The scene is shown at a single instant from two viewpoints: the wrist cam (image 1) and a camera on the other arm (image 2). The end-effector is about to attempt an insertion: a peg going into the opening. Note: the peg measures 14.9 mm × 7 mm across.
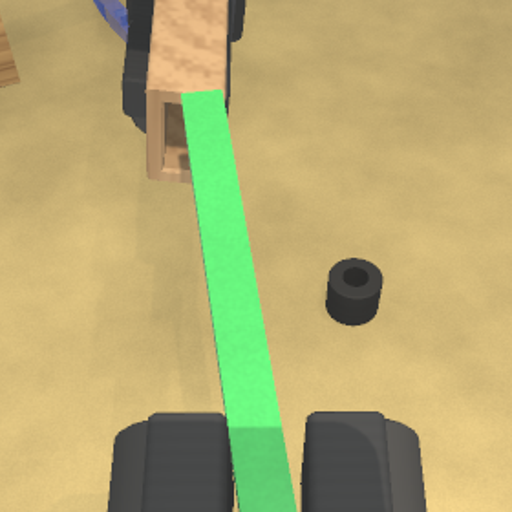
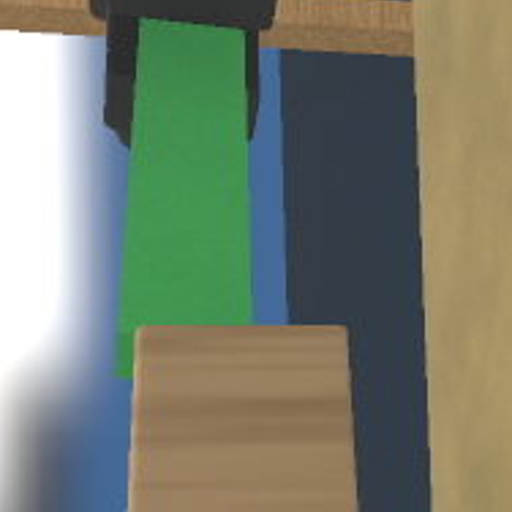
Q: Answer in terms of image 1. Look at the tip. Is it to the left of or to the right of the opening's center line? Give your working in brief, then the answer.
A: Tip at [204, 126], opening at [183, 140]
Gap along the axis ≈ 3.4 mm
Pushed straight in, it lands at [205, 113]
Its miss has a component of 20.0 px right
Scale that way ≈ 5.48 px/mm
Offset = 20.0 / 5.48 = 3.6 mm
Answer: right
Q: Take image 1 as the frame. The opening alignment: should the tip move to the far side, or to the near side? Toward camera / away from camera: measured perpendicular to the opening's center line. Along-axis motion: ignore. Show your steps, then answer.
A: Image 1: tip at [204, 126], opening at [183, 140]
Image 2: tip at [182, 361], opening at [241, 364]
Let g be the gap along the axis, d the offset away from image 1's camera, and s the offset to the right in image 1
s ≈ 3.7 mm
In image 1 it looks -2.7 mm out along the axis: 0.67 g + 0.74 d - 0.01 s = -2.7
In image 2 it looks -6.6 mm across the axis (right is positive): 1.0 d = -6.6
Solving: g = 3.3 mm, d = -6.6 mm
Answer: far side
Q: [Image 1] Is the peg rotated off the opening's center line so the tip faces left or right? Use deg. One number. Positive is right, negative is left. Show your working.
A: Tip at [204, 126]
50 mm back along its center line: [242, 362]
If it were straight, that would be at [194, 363]
The difference has a component of 47.9 px right
At about 6.72 px/mm, that's 47.9 / 6.72 = 7.1 mm
Its back end leans asin(7.1 / 50) = 8° that way, so its tip points left
Answer: -8
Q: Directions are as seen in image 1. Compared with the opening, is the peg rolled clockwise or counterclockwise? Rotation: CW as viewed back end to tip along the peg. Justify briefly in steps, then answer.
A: Across its tip, its midline runs from [185, 128] to [224, 124]
Matched to the opening, that would run from [185, 126] to [224, 126]
So it's rolled about 8° counterclockwise
Answer: counterclockwise
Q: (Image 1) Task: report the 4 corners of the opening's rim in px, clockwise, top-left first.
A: [164, 104], [205, 109], [201, 173], [163, 169]
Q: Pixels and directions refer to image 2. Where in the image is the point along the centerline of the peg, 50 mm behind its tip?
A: [188, 106]
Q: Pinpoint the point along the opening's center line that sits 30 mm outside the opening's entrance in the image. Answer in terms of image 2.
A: [240, 164]
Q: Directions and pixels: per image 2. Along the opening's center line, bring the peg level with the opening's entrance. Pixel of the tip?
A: [182, 385]
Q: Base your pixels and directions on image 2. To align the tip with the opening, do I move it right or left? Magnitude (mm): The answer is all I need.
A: right, 6.5 mm
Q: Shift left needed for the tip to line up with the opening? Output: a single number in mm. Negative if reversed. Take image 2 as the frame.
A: -6.5
